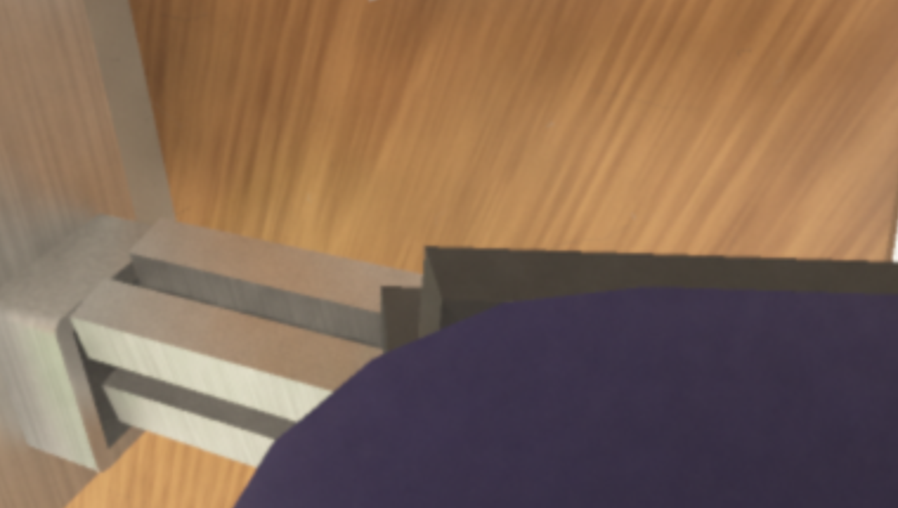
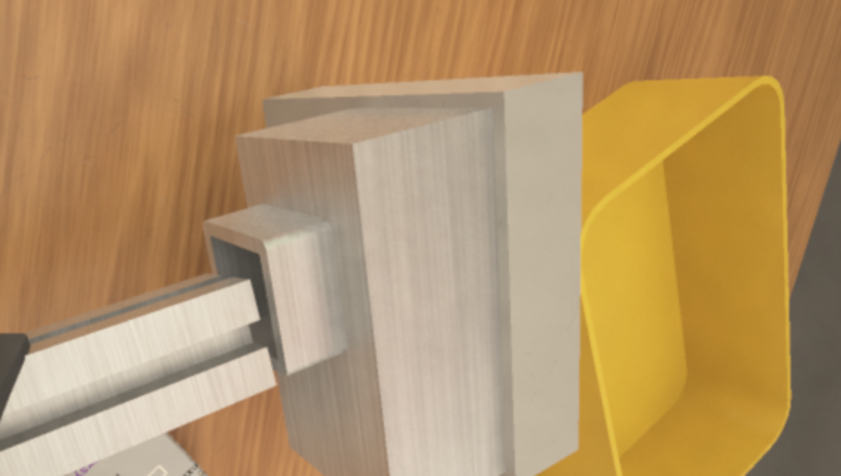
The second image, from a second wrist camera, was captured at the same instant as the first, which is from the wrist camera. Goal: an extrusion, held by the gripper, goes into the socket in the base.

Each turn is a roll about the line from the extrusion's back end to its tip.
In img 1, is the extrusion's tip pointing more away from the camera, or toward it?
Away
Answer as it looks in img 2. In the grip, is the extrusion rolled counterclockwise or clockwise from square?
Counterclockwise
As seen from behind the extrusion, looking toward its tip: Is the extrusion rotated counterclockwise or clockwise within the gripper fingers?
Counterclockwise
